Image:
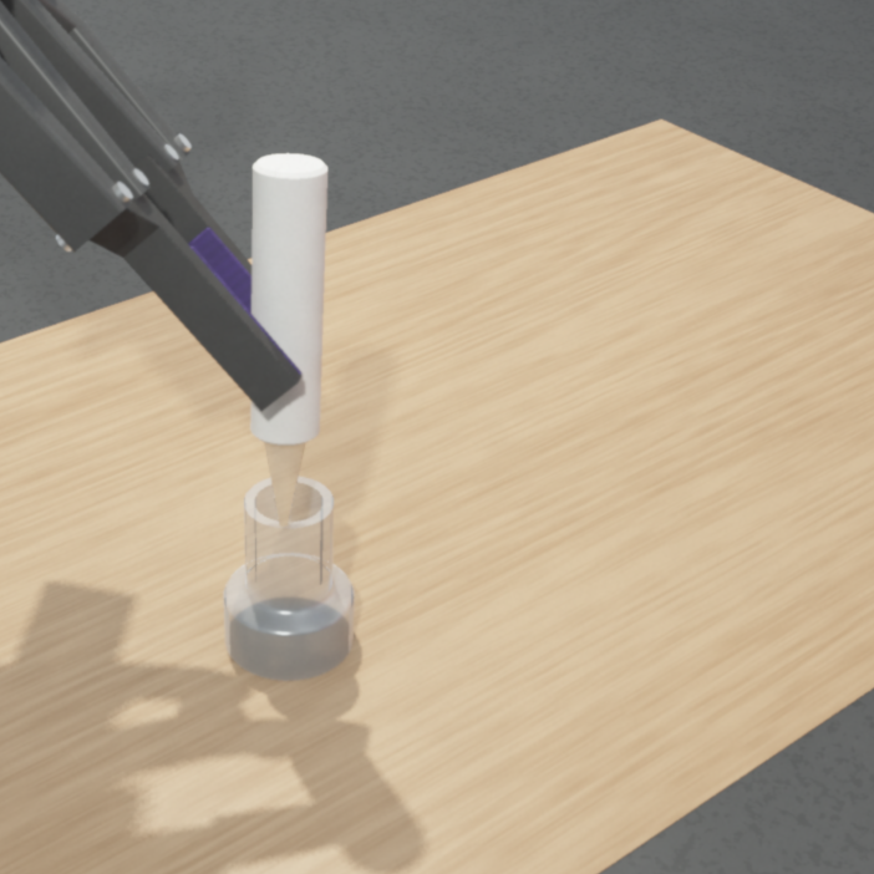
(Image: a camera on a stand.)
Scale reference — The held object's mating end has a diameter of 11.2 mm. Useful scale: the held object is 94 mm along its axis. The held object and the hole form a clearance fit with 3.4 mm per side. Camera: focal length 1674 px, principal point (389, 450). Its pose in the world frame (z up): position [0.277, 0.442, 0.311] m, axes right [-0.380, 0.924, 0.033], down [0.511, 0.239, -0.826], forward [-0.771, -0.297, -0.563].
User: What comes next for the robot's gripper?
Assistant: Tilt the held object's back end 8° toward the viewer, pivoting on its leading end. Shift the held object 13.6 mm away from the viewer. Then push it straight in.

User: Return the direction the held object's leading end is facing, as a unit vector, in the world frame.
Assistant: [0.14, 0.04, -0.99]

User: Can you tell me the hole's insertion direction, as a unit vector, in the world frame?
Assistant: [0.00, 0.00, -1.00]

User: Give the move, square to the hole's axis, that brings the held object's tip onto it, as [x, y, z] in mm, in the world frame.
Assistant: [-12.9, -4.5, 0.0]

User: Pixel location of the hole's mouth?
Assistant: (288, 501)

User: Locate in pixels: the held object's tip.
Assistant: (283, 524)

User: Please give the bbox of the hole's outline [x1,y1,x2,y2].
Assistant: [254, 481, 323, 522]

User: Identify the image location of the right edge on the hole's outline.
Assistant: (323, 501)

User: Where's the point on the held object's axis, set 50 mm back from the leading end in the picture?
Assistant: (287, 341)

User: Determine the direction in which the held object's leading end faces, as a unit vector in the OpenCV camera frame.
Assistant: [-0.04, 0.90, 0.44]

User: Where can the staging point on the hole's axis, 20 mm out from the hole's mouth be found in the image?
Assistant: (288, 437)

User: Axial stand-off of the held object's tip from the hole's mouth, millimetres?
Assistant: 2.7 mm

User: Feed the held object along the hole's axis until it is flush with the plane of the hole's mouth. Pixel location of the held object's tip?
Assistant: (283, 533)
